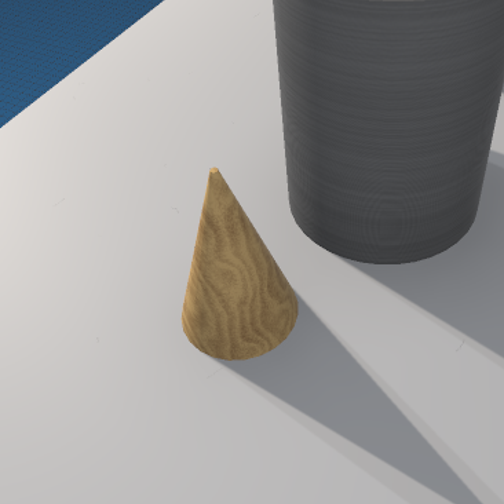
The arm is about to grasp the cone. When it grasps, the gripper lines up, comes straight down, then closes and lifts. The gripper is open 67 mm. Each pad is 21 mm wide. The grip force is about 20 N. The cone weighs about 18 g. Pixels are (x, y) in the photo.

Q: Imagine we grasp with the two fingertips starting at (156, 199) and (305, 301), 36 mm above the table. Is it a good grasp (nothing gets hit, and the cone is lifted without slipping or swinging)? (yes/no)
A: yes
